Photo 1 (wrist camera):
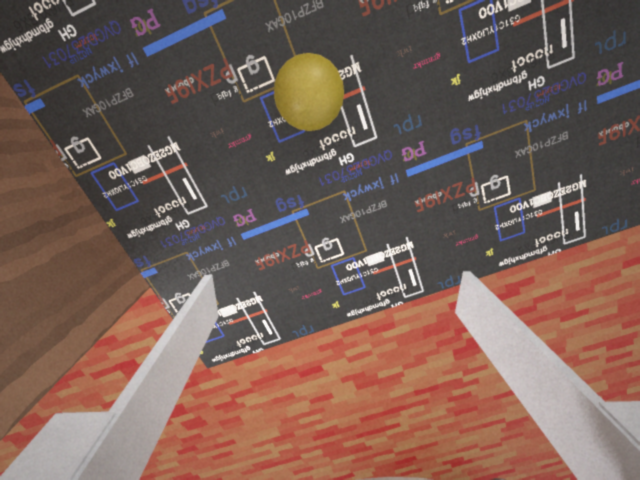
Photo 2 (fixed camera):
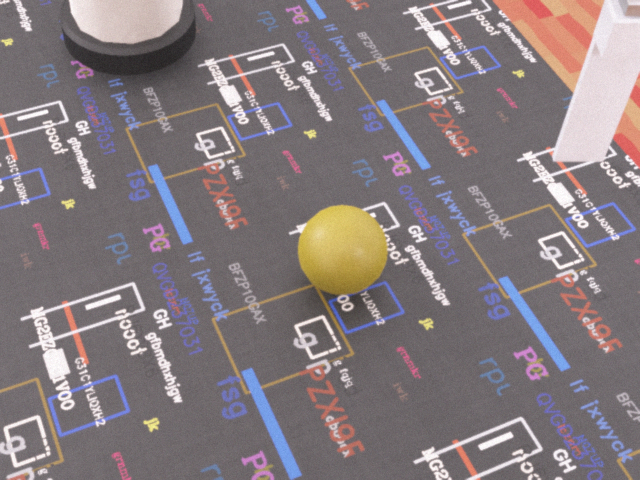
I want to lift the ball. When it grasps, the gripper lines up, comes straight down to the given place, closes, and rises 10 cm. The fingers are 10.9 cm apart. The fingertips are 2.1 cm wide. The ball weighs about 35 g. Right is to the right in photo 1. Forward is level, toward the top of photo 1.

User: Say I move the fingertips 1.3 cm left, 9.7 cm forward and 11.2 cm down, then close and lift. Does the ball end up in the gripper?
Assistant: Yes.
